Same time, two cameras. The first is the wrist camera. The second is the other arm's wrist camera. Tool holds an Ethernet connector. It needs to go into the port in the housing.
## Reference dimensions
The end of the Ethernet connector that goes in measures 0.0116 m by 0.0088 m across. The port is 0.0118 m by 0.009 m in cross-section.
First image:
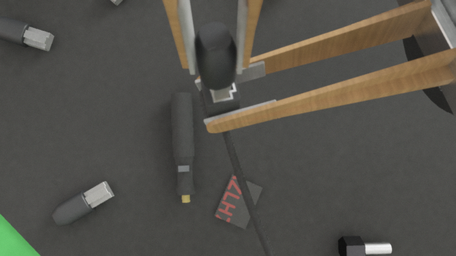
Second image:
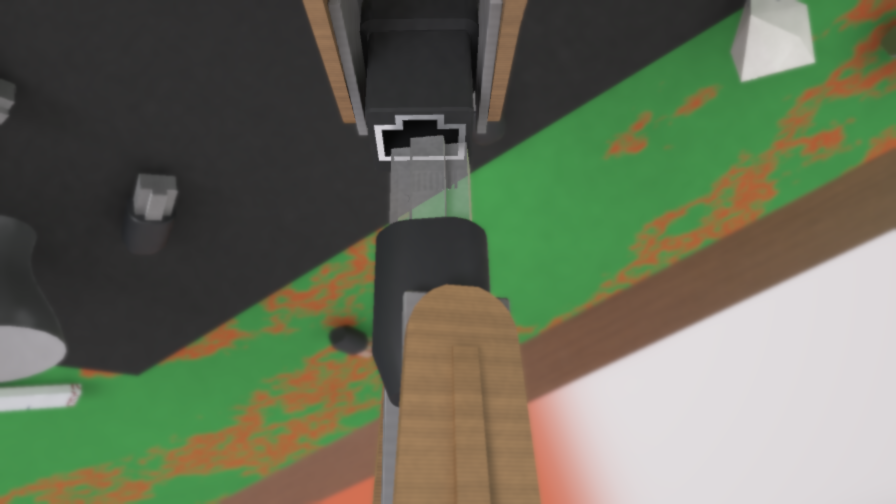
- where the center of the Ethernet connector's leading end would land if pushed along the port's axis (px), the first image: (217, 91)
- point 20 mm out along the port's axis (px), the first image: (219, 63)
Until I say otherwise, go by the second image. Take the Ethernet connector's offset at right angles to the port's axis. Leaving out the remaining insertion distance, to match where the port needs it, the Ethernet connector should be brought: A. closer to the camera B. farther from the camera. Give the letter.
A
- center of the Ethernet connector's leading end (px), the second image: (431, 157)
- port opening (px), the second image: (420, 142)
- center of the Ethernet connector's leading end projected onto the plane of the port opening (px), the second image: (431, 148)
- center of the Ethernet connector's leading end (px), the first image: (217, 89)
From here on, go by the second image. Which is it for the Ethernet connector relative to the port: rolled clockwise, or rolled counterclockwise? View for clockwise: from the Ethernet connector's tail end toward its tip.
counterclockwise
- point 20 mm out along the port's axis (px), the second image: (420, 254)
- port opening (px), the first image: (220, 87)
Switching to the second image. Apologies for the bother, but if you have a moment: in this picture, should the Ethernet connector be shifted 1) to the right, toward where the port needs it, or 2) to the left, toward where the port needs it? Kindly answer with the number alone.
2
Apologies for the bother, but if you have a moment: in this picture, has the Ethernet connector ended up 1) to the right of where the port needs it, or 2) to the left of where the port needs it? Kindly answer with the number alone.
1
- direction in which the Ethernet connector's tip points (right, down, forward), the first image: [-0.01, 0.34, 0.94]
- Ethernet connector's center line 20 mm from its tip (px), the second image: (432, 270)
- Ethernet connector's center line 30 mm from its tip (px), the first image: (215, 51)
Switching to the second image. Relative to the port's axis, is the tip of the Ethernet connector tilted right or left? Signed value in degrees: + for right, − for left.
0
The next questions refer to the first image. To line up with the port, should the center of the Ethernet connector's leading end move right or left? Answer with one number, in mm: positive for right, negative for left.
+1
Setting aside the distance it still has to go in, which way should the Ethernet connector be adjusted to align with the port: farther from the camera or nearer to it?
Farther
